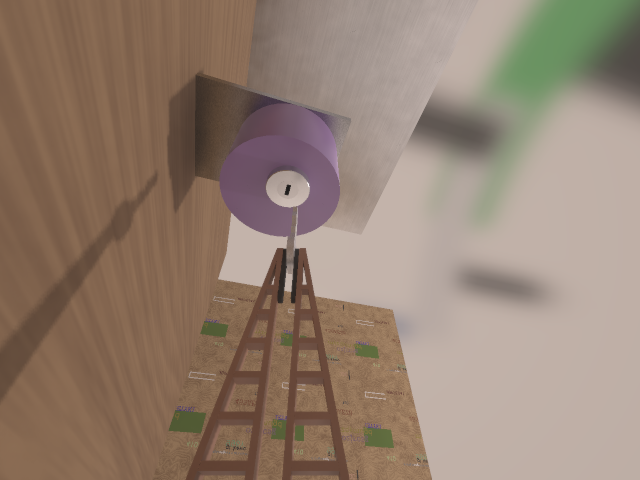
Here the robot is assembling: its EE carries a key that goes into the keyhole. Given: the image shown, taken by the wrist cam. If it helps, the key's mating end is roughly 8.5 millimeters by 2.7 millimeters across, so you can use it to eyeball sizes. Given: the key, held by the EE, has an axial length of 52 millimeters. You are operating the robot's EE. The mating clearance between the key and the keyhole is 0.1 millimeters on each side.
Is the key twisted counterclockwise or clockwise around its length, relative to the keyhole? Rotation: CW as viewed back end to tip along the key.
counterclockwise
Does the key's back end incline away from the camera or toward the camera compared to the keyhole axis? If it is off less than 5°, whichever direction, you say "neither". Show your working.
Tip at [295, 207]
50 mm back along its center line: [290, 266]
If it were straight, that would be at [289, 265]
The difference has a component of 0.3 px away from the camera
At about 1.28 px/mm, that's 0.3 / 1.28 = 0.2 mm
Its back end leans asin(0.2 / 50) = 0° that way
Answer: neither
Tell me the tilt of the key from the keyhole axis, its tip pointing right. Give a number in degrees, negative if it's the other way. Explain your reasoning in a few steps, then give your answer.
Tip at [295, 207]
50 mm back along its center line: [290, 266]
If it were straight, that would be at [289, 265]
The difference has a component of 0.9 px right
At about 1.92 px/mm, that's 0.9 / 1.92 = 0.5 mm
Its back end leans asin(0.5 / 50) = 1° that way, so its tip points left
Answer: -1
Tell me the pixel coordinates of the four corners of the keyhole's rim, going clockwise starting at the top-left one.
[286, 184], [291, 185], [288, 195], [284, 194]
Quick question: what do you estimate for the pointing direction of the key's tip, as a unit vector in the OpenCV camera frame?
[-0.01, -0.69, 0.72]
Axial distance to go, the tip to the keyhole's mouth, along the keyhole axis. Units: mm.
17.0 mm
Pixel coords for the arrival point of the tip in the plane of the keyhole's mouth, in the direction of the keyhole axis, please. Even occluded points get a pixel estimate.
[297, 192]
